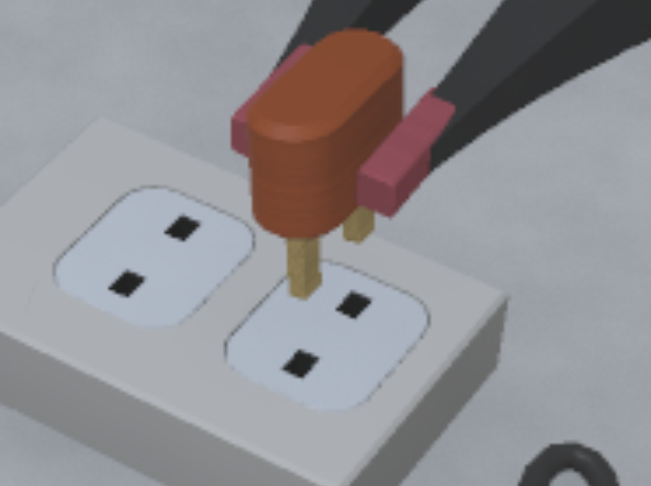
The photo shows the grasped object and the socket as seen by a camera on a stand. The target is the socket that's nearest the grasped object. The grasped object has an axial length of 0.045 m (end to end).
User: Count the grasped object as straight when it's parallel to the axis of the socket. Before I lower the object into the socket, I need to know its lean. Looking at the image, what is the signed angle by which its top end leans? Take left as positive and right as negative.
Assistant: 6.4°
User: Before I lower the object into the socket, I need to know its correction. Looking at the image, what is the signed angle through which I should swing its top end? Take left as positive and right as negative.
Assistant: -6.4°
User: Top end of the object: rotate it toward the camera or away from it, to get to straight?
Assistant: Toward
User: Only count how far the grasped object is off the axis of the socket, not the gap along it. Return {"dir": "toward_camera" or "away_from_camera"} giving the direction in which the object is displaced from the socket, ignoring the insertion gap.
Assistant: {"dir": "away_from_camera"}
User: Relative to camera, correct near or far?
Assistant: Near
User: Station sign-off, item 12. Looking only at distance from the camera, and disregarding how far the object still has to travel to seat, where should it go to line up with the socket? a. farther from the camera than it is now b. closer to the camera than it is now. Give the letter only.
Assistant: b
